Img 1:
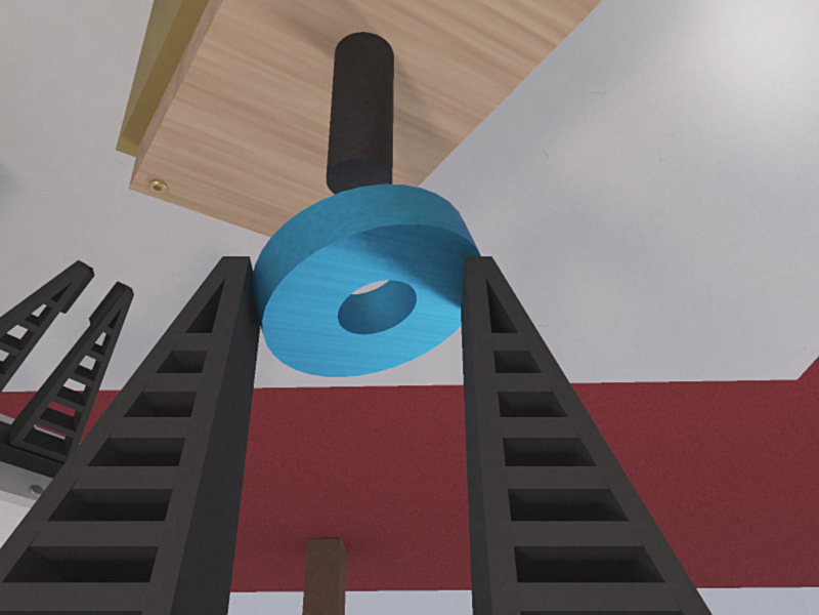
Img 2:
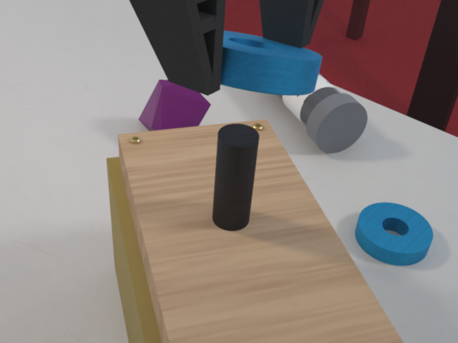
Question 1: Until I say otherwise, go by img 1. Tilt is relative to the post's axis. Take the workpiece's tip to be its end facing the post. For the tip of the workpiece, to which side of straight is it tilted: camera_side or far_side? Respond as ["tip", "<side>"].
["tip", "far_side"]

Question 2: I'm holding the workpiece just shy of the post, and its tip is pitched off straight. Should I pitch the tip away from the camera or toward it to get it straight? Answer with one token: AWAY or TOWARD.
TOWARD

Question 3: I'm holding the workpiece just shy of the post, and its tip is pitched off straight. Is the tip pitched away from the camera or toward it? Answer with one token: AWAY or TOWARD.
AWAY

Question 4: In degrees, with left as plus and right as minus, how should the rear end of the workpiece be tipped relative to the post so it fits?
+17°

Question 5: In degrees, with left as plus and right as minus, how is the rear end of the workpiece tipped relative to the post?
-17°

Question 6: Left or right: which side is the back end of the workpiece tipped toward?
Right

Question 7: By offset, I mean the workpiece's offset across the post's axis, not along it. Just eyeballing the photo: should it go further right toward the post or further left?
It should go further left.
